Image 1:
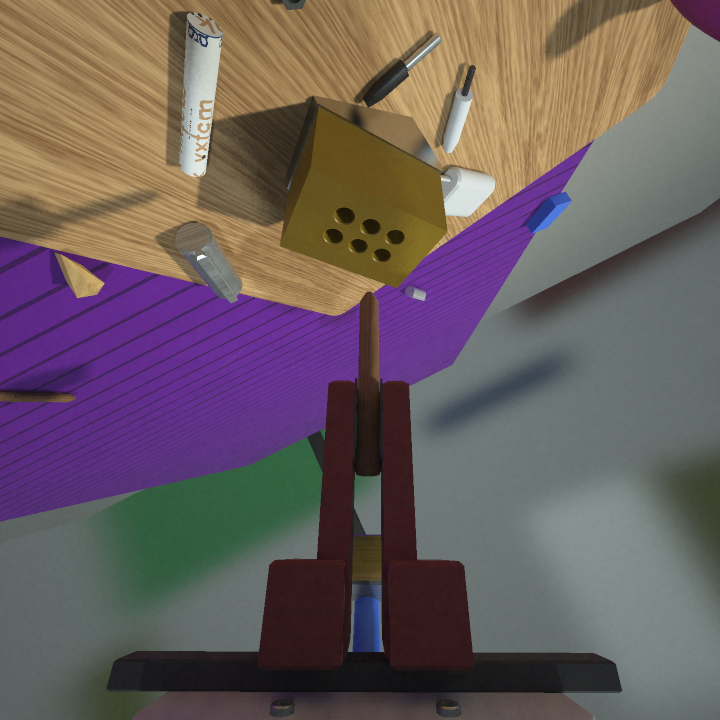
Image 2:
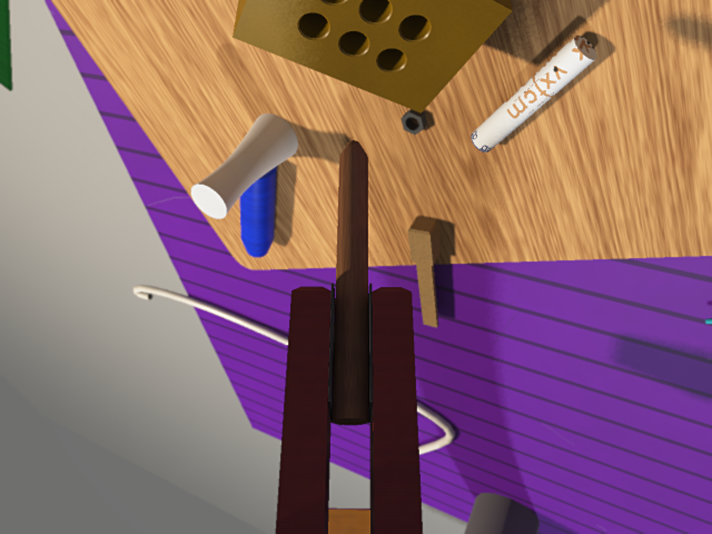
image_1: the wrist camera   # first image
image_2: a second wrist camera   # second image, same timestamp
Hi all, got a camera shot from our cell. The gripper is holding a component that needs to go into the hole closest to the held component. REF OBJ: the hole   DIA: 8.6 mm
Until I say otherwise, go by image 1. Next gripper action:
It's lined up and straight, so push it straight in.
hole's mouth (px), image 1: [370, 227]
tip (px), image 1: [369, 294]
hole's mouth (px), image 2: [354, 44]
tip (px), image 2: [353, 144]
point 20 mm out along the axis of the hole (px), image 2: [353, 94]
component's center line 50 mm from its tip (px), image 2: [351, 321]
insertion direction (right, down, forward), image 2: [0.01, -0.89, 0.46]
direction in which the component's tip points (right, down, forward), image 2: [0.01, -0.89, 0.46]
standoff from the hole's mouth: 38.0 mm
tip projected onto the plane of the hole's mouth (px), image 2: [354, 43]
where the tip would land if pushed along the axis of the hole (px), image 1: [369, 227]
